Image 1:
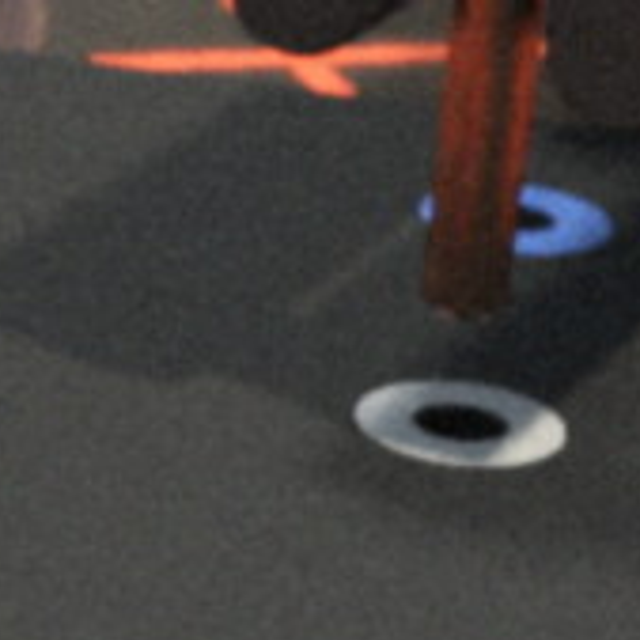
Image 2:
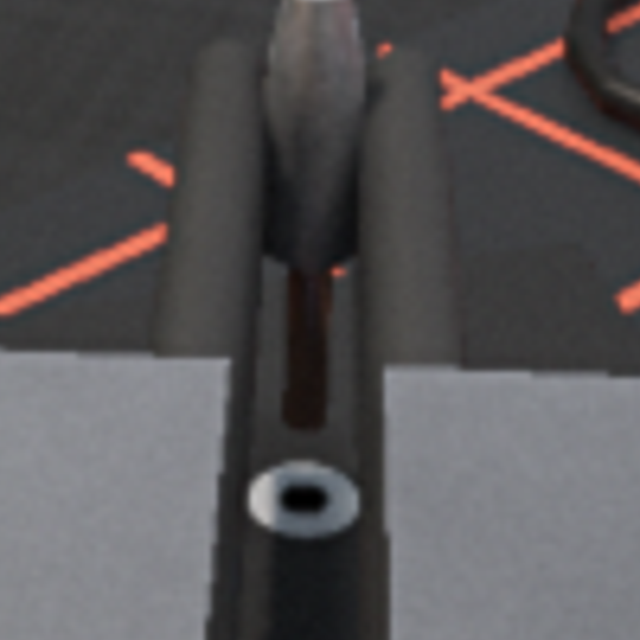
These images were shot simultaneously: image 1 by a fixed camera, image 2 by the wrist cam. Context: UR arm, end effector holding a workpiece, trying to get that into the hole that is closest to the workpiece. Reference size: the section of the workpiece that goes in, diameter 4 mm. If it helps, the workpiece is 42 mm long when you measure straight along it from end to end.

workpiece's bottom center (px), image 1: (463, 309)
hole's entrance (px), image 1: (460, 423)
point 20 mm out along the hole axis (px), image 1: (510, 5)
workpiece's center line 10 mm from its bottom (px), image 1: (487, 97)
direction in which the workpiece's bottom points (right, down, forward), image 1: [-0.09, 0.87, 0.48]
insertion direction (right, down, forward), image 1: [-0.09, 0.87, 0.48]
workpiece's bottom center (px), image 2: (304, 425)
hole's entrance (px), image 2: (304, 499)
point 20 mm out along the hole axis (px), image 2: (310, 300)
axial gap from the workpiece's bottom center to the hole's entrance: 6.3 mm
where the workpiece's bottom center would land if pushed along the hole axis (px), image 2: (302, 485)
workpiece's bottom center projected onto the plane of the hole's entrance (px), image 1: (448, 437)
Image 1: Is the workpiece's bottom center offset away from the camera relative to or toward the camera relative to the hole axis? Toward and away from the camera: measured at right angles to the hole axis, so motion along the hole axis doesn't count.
toward
